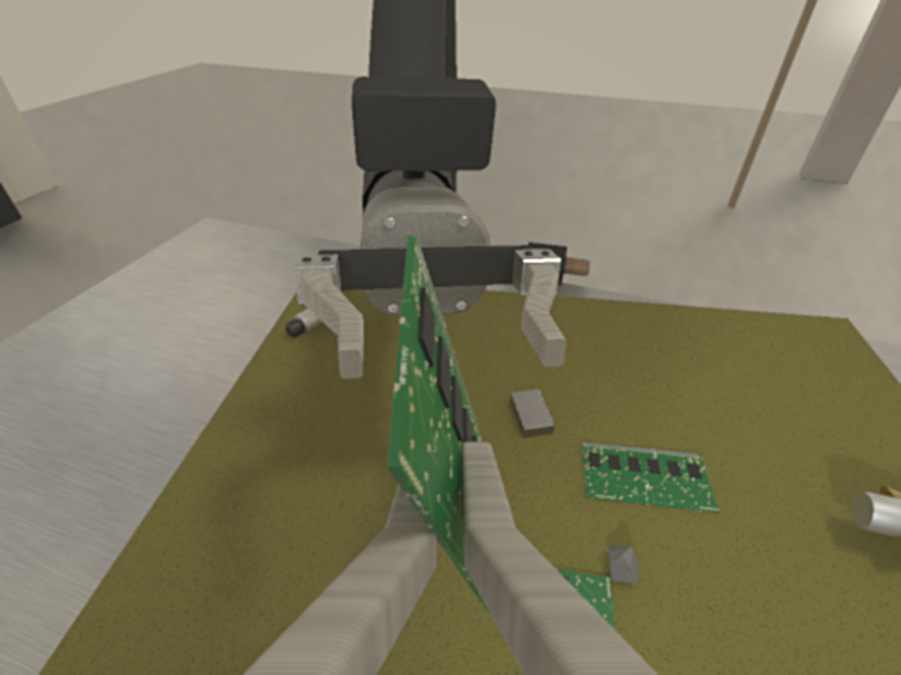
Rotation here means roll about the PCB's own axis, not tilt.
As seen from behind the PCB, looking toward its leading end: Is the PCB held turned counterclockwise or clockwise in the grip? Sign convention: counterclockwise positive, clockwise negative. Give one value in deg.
+12
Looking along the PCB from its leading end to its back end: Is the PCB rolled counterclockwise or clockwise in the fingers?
clockwise
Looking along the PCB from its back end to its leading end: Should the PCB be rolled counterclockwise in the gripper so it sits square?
no
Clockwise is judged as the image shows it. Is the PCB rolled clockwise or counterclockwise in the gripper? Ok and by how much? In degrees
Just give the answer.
counterclockwise, 12°
